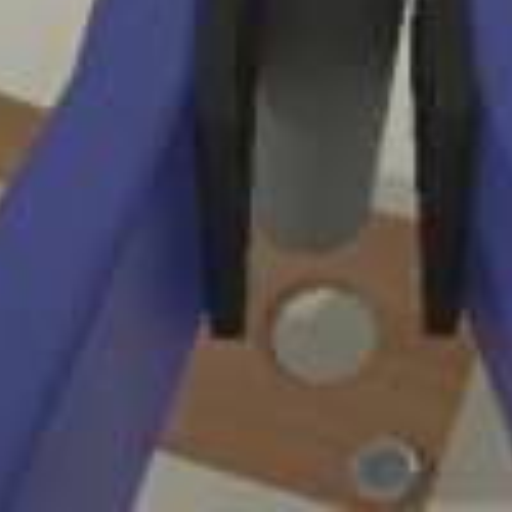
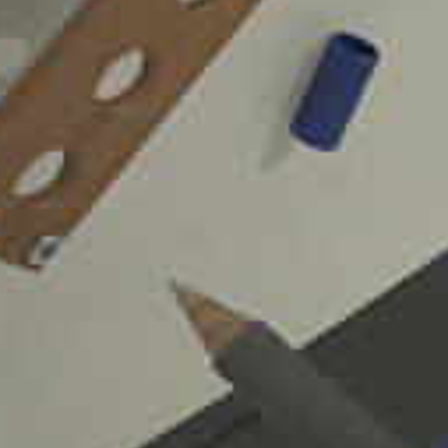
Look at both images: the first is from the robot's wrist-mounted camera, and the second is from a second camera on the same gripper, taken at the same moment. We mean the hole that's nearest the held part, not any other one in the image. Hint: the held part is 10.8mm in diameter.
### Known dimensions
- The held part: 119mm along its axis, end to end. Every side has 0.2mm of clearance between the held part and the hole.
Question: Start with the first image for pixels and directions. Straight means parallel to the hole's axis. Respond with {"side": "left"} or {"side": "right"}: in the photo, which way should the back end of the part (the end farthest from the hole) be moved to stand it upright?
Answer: {"side": "left"}

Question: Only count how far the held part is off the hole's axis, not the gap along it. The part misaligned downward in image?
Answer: No

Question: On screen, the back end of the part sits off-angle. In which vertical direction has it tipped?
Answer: Up

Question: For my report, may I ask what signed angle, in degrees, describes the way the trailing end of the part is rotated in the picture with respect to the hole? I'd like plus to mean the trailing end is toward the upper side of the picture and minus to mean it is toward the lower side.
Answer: +10°
